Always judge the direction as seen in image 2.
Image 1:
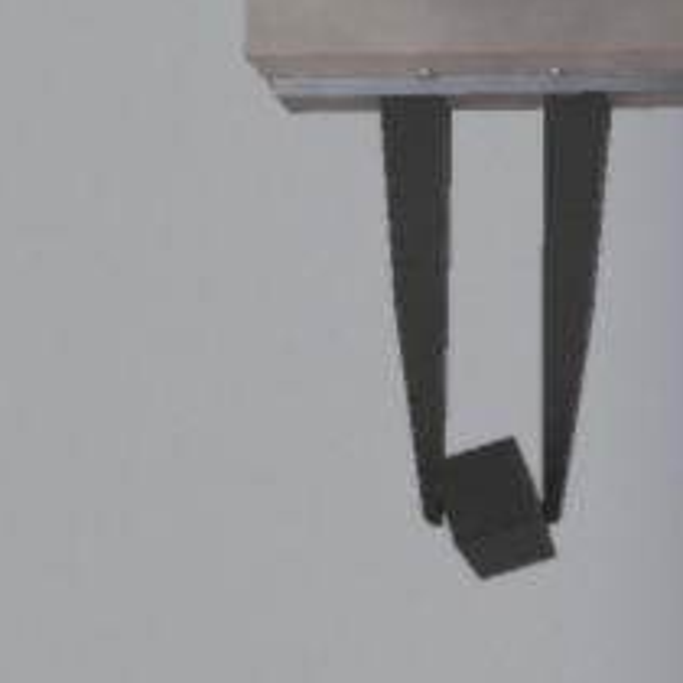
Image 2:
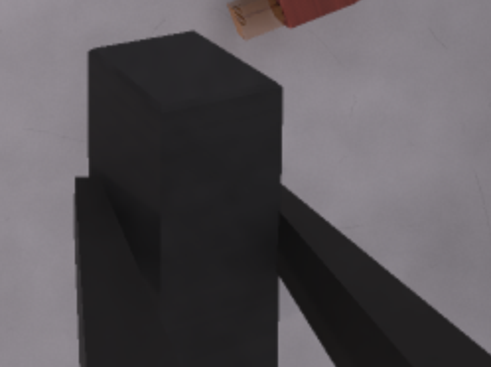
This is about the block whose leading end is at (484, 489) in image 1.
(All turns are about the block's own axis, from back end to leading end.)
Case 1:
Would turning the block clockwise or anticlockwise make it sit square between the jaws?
clockwise
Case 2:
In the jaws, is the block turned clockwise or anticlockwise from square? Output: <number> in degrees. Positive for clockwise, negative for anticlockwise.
-17.9
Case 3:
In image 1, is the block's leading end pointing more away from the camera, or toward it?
toward
